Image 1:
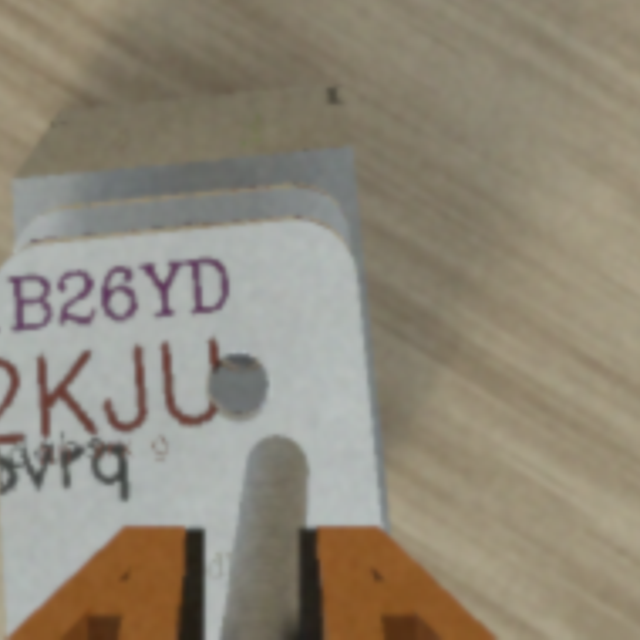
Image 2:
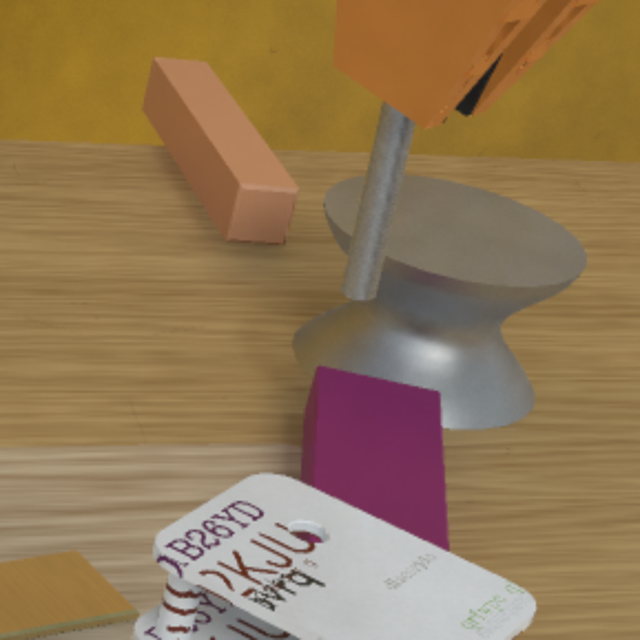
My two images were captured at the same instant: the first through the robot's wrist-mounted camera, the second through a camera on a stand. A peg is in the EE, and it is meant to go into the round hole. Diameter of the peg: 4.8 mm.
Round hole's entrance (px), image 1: (238, 386)
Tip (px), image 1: (277, 469)
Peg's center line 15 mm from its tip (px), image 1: (270, 542)
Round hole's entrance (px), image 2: (308, 531)
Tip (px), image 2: (357, 294)
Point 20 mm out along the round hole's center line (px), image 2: (343, 408)
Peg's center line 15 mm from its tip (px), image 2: (380, 192)
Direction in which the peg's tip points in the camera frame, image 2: [-0.12, 0.86, 0.50]
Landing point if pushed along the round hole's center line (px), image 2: (297, 509)
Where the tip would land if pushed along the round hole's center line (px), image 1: (279, 333)
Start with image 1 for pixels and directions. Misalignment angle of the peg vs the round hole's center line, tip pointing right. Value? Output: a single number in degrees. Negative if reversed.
2
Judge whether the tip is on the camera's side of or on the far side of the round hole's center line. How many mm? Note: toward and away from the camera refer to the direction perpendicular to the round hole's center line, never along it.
5 mm to the camera's side
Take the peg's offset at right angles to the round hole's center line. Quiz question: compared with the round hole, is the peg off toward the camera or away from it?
Toward it
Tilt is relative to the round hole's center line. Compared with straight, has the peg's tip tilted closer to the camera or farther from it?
Farther from the camera.
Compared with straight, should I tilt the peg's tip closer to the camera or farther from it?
Closer to the camera.
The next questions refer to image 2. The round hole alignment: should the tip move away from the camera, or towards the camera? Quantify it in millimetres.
5 mm towards
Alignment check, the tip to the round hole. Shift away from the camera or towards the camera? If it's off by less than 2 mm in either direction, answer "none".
Towards
